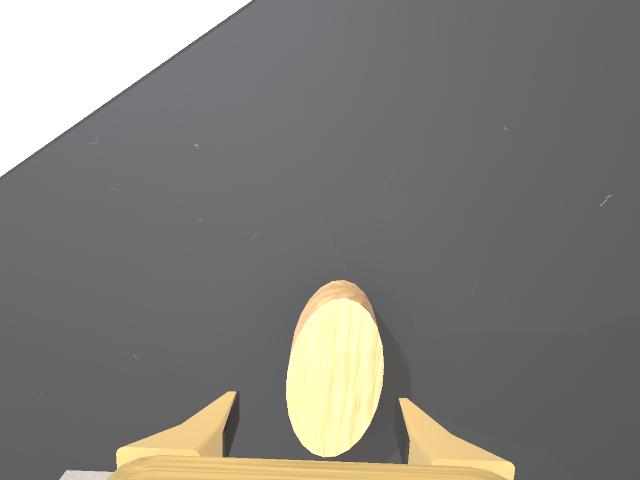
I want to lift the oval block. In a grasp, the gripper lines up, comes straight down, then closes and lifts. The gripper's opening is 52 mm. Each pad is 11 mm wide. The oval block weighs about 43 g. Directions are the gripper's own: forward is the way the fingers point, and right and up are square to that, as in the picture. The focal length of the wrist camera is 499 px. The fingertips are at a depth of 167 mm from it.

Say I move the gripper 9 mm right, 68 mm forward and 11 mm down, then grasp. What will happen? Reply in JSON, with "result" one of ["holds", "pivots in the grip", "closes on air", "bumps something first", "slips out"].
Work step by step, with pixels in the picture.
Open fingertips: [283, 350] and [393, 355]
Their height above the table: 15 mm
Way in: clear.
The fingers overlap it by 13 mm from their tips.
Width at the pads: 42 mm
Once gripped, the pads press on it about 5° from head-on.
Weight: about 43 g
Center of mass: [334, 366], 8 mm horizontally from the middle of where it's gripped
The pads can hold that.
Answer: {"result": "holds"}

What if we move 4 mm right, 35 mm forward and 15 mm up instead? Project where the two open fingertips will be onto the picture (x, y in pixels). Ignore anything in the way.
[265, 324] and [396, 328]

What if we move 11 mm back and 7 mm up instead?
[233, 402] and [400, 408]

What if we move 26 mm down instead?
[239, 473] and [389, 478]
